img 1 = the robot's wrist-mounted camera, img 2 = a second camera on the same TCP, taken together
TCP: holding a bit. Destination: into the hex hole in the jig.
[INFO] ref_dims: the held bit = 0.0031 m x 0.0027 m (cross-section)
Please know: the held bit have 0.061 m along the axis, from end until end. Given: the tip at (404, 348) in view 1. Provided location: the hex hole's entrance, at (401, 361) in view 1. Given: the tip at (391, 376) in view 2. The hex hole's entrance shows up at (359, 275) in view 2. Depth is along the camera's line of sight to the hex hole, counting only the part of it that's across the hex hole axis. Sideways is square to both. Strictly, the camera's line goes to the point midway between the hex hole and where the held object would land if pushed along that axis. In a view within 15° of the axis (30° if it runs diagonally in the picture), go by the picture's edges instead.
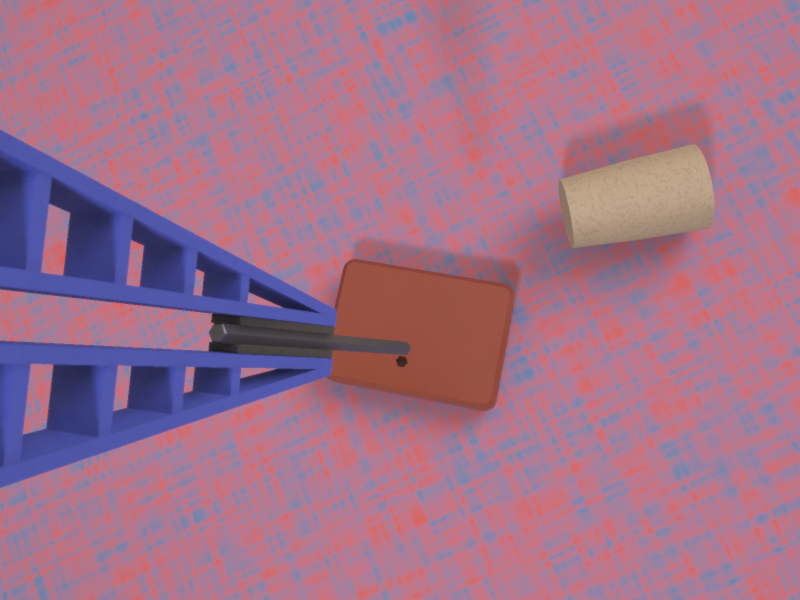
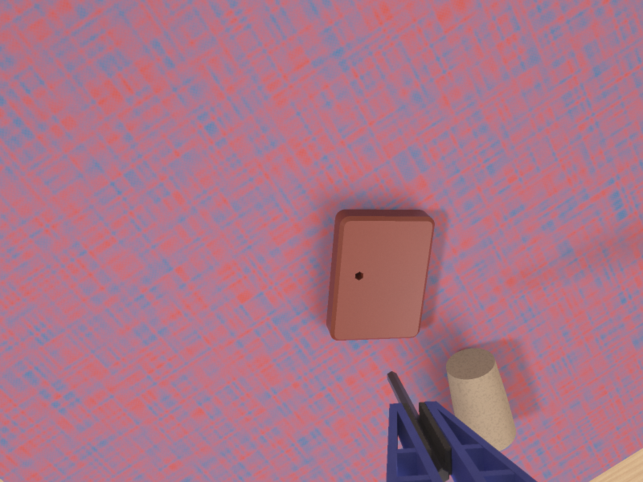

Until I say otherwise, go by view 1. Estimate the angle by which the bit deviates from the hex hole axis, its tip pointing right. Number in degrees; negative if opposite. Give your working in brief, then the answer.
Tip at (404, 348)
50 mm back along its center line: (264, 336)
If it were straight, that would be at (356, 297)
The difference has a component of 95.0 px left
At about 6.63 px/mm, that's 95.0 / 6.63 = 14.3 mm
Its tail end leans asin(14.3 / 50) = 17° that way, so its tip points right
Answer: 17
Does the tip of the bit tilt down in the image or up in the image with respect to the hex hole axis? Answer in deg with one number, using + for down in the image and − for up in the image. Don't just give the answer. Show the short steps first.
Tip at (404, 348)
50 mm back along its center line: (264, 336)
If it were straight, that would be at (356, 297)
The difference has a component of 34.2 px down in the image
At about 6.68 px/mm, that's 34.2 / 6.68 = 5.1 mm
Its tail end leans asin(5.1 / 50) = 6° that way, so its tip points up in the image
Answer: -6
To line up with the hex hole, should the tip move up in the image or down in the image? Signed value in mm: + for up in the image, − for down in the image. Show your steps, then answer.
Tip at (404, 348), hex hole at (401, 361)
Gap along the axis ≈ 50.0 mm
Pushed straight in, it lands at (430, 376)
Its miss has a component of 15.5 px down in the image
Scale that way ≈ 3.75 px/mm
Offset = 15.5 / 3.75 = 4.1 mm
Answer: 4.1
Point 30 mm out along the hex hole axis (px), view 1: (383, 344)
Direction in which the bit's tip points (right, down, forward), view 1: [0.42, 0.10, 0.90]
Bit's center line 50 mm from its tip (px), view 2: (429, 450)
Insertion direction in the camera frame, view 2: [-0.20, -0.36, 0.91]
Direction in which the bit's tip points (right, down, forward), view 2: [-0.06, -0.10, 0.99]
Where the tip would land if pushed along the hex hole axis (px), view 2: (350, 297)
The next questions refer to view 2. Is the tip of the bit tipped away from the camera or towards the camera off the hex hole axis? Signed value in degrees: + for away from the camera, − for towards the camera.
18
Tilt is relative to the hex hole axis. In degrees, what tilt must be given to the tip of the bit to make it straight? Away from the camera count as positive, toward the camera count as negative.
-18°
